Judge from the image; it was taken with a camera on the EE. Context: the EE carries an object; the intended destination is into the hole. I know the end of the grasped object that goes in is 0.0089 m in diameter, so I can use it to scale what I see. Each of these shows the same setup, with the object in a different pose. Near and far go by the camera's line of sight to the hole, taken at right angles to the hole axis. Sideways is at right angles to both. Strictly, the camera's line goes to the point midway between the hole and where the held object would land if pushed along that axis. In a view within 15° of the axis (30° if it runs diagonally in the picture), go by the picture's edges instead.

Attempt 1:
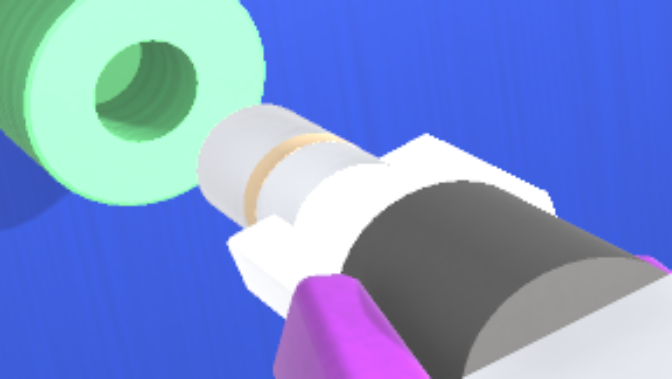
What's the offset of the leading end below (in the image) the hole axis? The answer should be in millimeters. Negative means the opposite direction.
0.0
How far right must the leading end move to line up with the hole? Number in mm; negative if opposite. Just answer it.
0.0
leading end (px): (252,159)

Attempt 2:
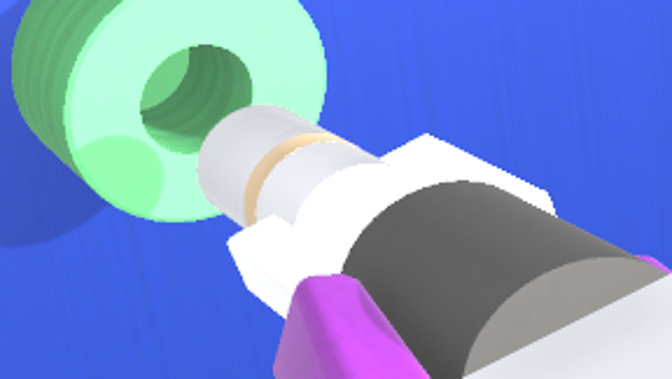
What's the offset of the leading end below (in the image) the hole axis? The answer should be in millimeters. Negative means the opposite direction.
1.8
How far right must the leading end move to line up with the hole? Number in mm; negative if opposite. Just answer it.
-0.3
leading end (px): (252,159)

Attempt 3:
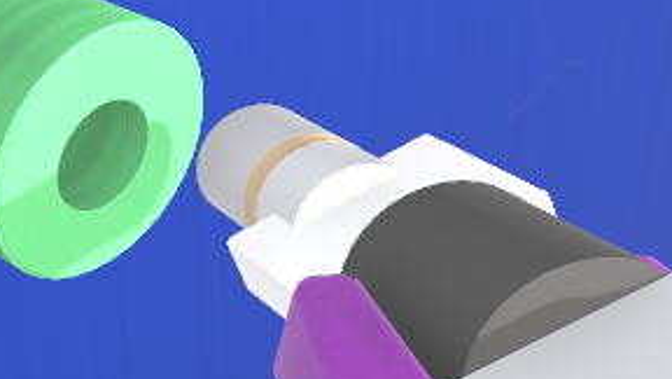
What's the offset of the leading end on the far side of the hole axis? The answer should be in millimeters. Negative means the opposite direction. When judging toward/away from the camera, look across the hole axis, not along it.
7.5
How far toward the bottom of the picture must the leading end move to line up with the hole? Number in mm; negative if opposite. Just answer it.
4.5
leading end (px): (252,159)

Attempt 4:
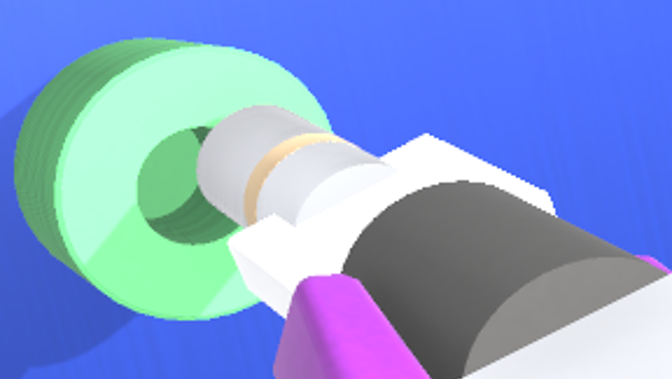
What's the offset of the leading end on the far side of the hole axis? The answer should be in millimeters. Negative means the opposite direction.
2.7
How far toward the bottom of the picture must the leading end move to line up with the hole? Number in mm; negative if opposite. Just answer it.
3.3
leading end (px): (252,159)
